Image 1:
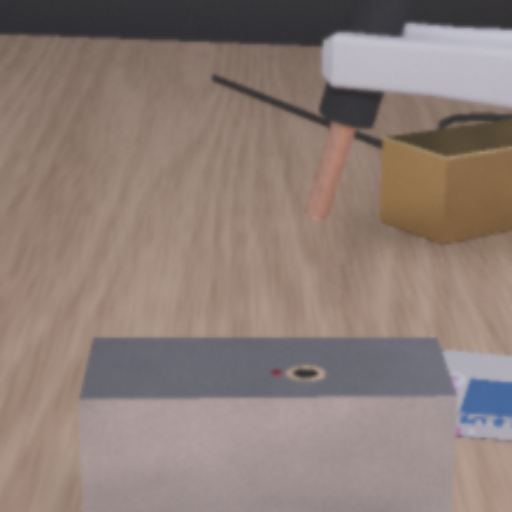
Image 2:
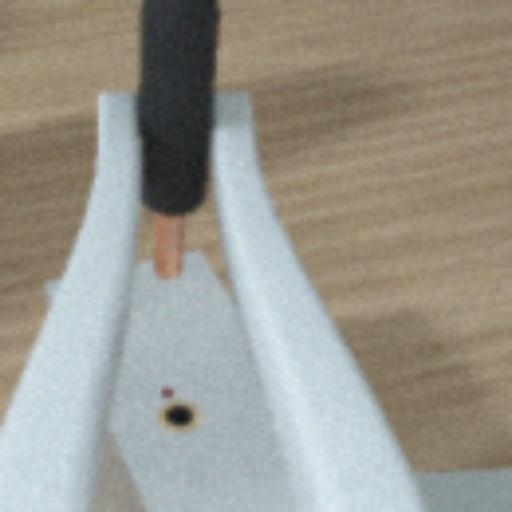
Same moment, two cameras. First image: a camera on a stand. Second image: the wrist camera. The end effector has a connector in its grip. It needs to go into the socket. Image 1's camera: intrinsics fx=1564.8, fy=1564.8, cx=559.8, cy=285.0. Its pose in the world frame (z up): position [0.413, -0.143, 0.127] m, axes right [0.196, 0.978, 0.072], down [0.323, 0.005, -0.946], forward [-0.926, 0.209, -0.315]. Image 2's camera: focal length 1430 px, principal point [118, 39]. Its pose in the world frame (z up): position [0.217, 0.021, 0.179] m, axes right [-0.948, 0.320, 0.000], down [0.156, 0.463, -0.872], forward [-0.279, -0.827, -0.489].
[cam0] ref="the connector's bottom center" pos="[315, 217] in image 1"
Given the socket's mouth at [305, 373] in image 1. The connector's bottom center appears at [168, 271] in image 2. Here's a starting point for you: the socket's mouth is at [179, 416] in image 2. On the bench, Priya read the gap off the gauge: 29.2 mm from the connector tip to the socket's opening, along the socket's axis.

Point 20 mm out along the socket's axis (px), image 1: [308, 264]
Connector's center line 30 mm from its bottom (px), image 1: [366, 49]
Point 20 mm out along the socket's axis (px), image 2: [182, 313]
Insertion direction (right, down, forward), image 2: [0.00, 0.87, 0.49]
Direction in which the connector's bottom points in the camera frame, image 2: [0.00, 0.72, 0.70]
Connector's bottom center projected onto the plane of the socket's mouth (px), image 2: [164, 424]
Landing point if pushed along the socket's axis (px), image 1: [312, 379]
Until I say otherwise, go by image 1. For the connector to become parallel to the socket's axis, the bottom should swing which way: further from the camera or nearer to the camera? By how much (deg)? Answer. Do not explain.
Nearer, 4 degrees
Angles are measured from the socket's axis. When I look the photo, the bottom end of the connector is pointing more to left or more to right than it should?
left
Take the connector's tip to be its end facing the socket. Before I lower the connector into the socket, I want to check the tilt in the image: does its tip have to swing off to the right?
Yes
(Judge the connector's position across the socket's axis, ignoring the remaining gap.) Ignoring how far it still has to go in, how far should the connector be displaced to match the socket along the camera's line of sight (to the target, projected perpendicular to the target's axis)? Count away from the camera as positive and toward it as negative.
+2.6 mm
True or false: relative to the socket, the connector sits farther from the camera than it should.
False
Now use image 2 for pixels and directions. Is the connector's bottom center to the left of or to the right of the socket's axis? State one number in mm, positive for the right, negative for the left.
-2.2
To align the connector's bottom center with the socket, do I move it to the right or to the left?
Right
